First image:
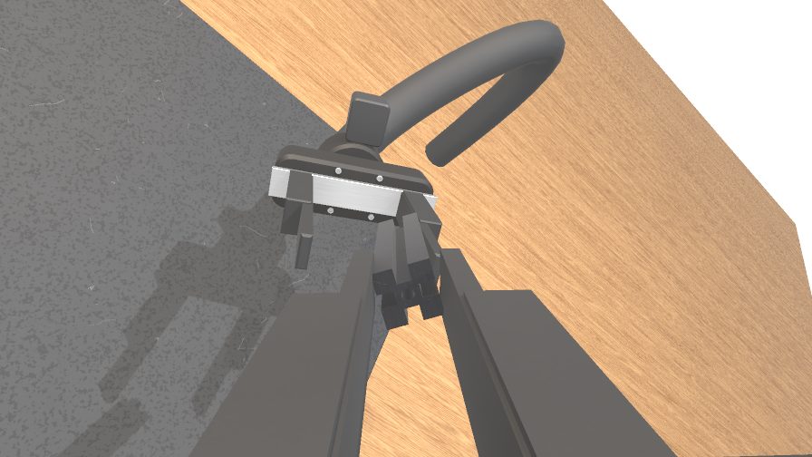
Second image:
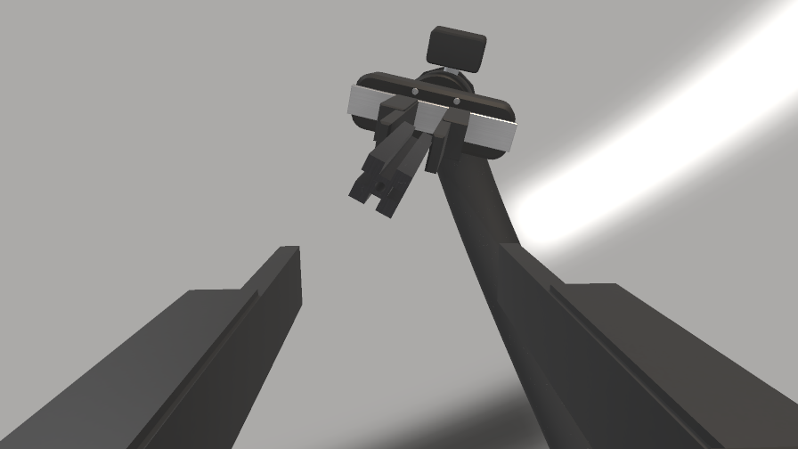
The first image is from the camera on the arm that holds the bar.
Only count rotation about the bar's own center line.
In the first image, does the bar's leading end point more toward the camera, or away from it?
Away

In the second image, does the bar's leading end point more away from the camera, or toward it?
Toward

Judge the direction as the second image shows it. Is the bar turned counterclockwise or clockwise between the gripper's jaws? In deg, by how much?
15 degrees clockwise

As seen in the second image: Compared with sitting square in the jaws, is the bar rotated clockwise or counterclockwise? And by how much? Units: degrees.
15 degrees clockwise

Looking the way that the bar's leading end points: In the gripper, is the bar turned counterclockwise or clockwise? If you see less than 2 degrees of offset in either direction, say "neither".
Counterclockwise

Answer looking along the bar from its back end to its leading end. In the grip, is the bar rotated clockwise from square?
No
